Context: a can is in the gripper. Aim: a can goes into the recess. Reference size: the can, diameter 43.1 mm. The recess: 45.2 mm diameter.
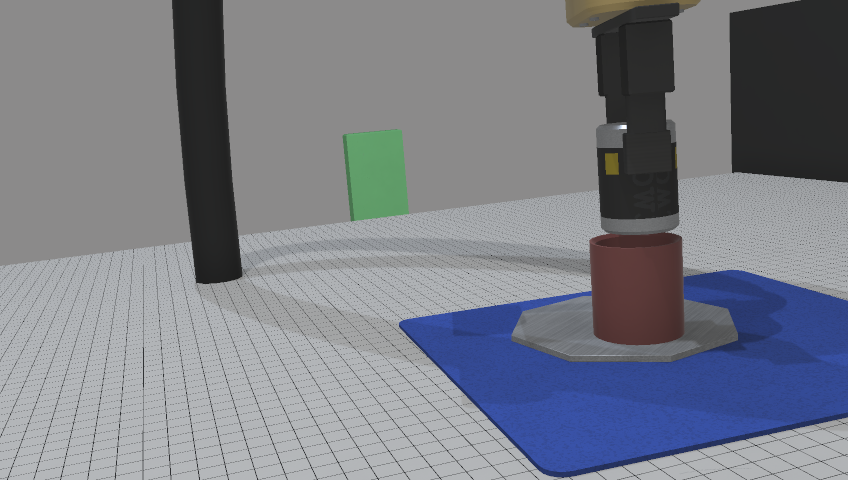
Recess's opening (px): (635, 239)
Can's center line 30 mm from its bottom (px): (637, 176)
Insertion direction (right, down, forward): [0.08, 0.98, 0.17]
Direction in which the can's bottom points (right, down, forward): [0.09, 0.98, 0.16]
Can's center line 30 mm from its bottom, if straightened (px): (638, 176)
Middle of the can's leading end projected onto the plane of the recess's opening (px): (640, 239)
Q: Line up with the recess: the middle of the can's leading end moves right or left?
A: Left
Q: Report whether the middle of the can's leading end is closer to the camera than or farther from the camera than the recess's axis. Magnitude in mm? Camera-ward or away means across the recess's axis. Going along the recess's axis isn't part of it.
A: Can't tell exactly from this view: probably between 7 mm closer and 6 mm farther. A closer look or another angle would help.
